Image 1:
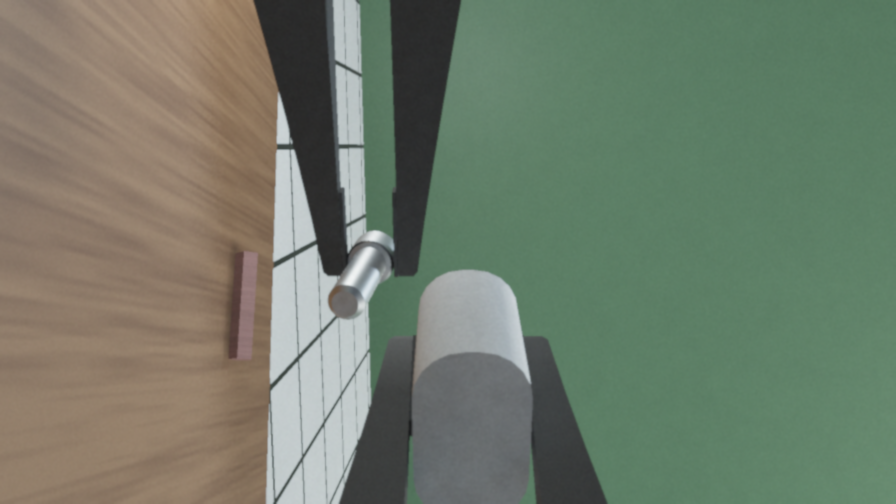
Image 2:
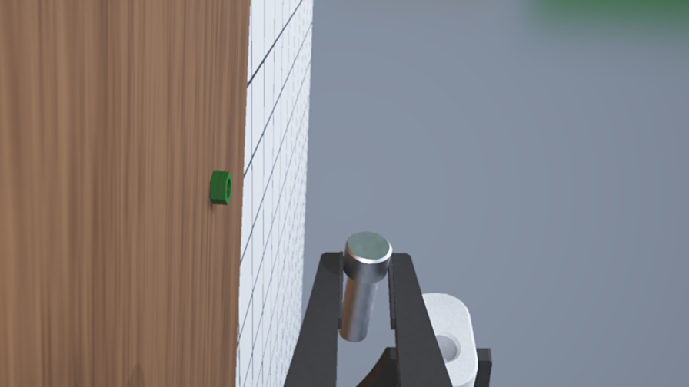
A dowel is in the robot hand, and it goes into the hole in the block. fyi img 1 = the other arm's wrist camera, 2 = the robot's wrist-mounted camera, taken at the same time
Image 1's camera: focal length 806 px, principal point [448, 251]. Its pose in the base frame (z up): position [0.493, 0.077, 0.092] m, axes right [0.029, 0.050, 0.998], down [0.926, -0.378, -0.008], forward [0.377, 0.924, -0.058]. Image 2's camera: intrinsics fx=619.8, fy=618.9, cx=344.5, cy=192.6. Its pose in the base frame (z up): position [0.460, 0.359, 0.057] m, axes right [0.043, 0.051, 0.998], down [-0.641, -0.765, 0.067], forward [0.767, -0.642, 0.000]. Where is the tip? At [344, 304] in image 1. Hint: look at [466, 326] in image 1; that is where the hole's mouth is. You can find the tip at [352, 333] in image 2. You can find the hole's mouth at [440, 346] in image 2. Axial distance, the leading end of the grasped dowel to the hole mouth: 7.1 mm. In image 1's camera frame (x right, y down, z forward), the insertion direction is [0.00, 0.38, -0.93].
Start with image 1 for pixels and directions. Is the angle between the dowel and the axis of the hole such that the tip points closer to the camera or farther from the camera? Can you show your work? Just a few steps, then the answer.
Tip at [344, 304]
30 mm back along its center line: [374, 255]
If it were straight, that would be at [359, 249]
The difference has a component of 4.1 px farther from the camera
At about 3.88 px/mm, that's 4.1 / 3.88 = 1.1 mm
Its tail end leans asin(1.1 / 30) = 2° that way, so its tip points closer to the camera
Answer: closer

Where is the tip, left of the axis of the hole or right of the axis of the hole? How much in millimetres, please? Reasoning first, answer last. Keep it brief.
Tip at [344, 304], hole at [466, 326]
Gap along the axis ≈ 7.1 mm
Pushed straight in, it lands at [340, 320]
Its miss has a component of 125.7 px left
Scale that way ≈ 5.13 px/mm
Offset = 125.7 / 5.13 = 24.5 mm
Answer: left, 24.5 mm
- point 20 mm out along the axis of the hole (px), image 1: [464, 284]
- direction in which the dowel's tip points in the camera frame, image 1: [-0.11, 0.33, -0.94]
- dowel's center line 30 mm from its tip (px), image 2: [367, 251]
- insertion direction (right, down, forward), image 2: [0.00, 0.77, 0.64]
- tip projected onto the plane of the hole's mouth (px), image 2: [352, 349]

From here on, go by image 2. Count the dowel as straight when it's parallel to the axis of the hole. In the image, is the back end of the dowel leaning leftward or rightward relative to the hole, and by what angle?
Rightward, 6°

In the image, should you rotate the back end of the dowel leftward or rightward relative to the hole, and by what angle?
Leftward, 6°
